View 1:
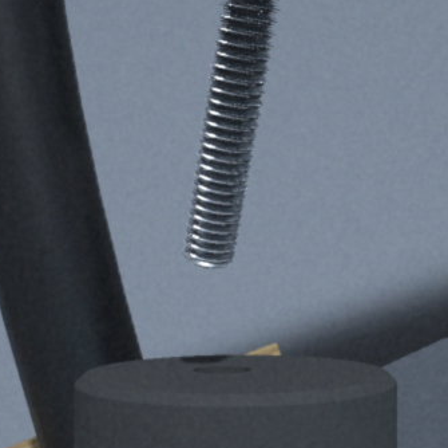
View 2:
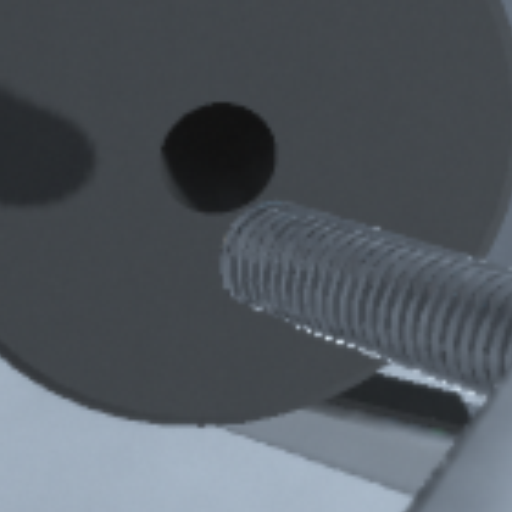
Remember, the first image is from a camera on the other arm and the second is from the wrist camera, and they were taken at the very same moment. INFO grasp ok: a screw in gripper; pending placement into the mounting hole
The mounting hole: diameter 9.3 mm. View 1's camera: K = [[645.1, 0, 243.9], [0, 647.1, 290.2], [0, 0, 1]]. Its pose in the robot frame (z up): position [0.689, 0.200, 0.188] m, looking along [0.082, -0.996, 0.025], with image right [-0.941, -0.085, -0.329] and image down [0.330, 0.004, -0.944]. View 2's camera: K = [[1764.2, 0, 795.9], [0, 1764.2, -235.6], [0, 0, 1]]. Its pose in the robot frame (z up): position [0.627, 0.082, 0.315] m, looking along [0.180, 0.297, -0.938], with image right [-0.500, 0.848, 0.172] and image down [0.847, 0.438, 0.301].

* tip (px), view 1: [207, 258]
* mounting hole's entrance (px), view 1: [222, 369]
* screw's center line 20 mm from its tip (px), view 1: [229, 126]
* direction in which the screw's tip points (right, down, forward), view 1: [-0.18, 0.88, 0.44]
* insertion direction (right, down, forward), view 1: [0.01, 1.00, 0.00]
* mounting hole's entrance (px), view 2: [218, 158]
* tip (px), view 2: [265, 252]
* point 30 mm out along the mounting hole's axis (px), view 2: [225, 257]
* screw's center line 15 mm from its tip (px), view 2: [381, 292]
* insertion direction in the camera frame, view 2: [-0.33, -0.01, 0.95]
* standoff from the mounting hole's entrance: 17.4 mm
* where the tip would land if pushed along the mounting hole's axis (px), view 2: [256, 195]
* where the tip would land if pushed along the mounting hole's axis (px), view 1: [208, 373]
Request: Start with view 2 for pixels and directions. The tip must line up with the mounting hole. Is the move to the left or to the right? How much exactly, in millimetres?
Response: 3.0 mm left
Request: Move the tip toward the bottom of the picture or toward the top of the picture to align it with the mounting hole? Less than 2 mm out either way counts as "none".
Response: up
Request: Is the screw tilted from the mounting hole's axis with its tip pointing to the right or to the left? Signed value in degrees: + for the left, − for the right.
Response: 28.0
